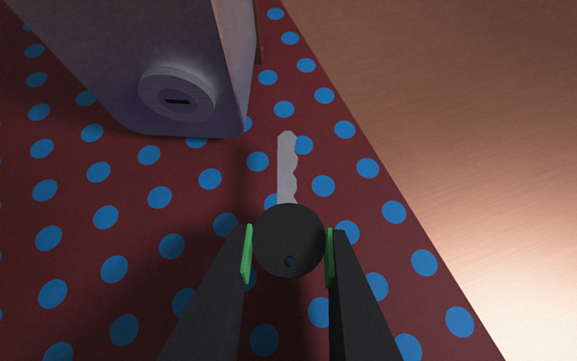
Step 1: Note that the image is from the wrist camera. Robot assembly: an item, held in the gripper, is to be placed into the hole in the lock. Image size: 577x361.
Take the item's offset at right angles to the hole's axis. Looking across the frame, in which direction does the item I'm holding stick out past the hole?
To the right.
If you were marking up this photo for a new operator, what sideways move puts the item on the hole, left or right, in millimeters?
Left, 46.2 mm
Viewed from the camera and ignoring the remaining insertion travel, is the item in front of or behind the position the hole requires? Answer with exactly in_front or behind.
behind
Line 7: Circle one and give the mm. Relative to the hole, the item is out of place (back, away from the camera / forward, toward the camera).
Back, away from the camera, 4.2 mm
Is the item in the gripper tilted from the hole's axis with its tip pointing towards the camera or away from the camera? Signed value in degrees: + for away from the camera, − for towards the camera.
1
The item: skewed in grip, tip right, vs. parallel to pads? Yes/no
No
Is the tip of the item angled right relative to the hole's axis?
No
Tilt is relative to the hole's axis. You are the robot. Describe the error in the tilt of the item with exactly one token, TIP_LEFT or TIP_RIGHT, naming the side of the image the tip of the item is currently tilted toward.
TIP_LEFT
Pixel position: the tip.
(287, 131)
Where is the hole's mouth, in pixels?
(177, 101)
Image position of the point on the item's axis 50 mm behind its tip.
(289, 246)
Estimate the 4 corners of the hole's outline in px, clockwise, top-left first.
(164, 98), (188, 100), (190, 104), (166, 103)
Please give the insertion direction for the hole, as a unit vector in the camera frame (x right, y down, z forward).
[0.05, -0.92, 0.40]
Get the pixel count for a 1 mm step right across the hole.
2.7
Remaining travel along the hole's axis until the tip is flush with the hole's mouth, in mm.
1.2 mm
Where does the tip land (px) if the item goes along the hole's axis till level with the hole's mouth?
(287, 129)
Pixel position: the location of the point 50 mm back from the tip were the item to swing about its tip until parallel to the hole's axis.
(280, 246)
